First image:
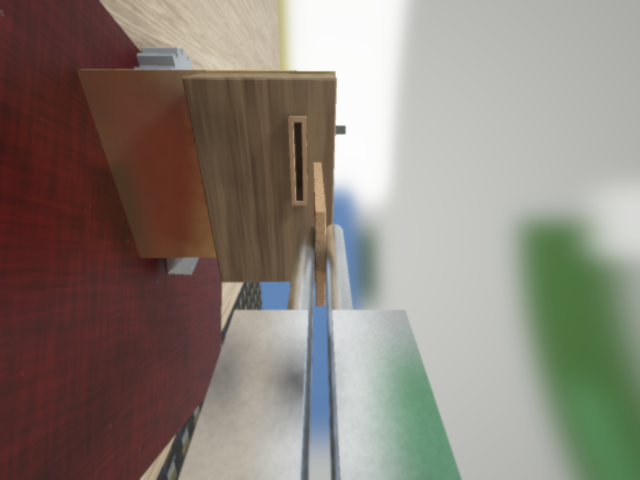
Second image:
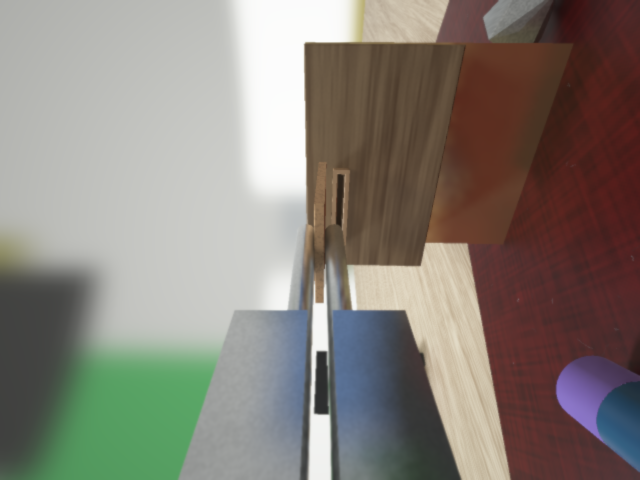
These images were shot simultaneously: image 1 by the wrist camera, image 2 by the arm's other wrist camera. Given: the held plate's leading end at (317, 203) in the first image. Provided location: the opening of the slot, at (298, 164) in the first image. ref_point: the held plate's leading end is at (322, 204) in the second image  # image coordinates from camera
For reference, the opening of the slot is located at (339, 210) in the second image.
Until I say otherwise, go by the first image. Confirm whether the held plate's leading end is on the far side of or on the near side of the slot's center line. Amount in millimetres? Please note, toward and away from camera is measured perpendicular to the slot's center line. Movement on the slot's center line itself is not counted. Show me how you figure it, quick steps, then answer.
The first image: leading end at (317, 203), slot at (298, 164)
The second image: leading end at (322, 204), slot at (339, 210)
Let g be the gap along the axis, d the offset away from the first image's camera, and s the offset to the right in the first image
s ≈ 9.1 mm
In the first image it looks 15.8 mm out along the axis: 0.3 g + 0.95 d - 0.09 s = 15.8
In the second image it looks -3.2 mm out along the axis: 0.43 g - 0.9 d - 0.12 s = -3.2
Solving: g = 19.1 mm, d = 11.5 mm
Answer: 11.5 mm to the far side

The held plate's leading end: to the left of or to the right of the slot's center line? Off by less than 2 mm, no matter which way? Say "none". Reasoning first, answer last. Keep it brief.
Leading end at (317, 203), slot at (298, 164)
Gap along the axis ≈ 19.1 mm
Pushed straight in, it lands at (316, 187)
Its miss has a component of 18.8 px right
Scale that way ≈ 2.05 px/mm
Offset = 18.8 / 2.05 = 9.2 mm
Answer: right
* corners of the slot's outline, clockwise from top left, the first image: (293, 122), (301, 122), (303, 201), (296, 201)
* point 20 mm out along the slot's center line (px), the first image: (297, 179)
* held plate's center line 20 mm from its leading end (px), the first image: (318, 225)
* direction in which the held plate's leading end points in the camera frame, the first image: [-0.03, -0.53, 0.85]
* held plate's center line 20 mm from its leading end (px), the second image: (321, 223)
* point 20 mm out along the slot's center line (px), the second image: (341, 228)
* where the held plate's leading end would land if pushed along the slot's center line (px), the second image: (323, 188)

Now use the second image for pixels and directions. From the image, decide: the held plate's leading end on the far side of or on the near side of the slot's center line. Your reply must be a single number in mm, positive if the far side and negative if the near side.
-12.1

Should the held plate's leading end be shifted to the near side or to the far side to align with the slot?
far side
